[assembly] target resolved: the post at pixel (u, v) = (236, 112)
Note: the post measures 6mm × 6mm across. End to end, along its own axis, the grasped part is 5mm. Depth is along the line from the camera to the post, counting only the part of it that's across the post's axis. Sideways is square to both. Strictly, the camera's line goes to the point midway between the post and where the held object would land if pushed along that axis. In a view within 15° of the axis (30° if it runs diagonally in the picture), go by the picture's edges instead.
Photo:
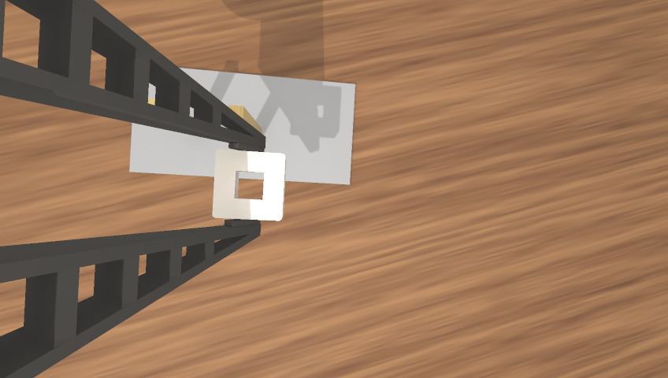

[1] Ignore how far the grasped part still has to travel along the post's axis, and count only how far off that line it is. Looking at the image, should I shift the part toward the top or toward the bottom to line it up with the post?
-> Shift it toward the top of the image.
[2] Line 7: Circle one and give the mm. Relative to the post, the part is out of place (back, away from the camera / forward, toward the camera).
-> Forward, toward the camera, 23.8 mm
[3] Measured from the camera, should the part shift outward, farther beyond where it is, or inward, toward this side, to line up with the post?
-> Outward
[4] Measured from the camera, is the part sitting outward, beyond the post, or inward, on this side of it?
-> Inward
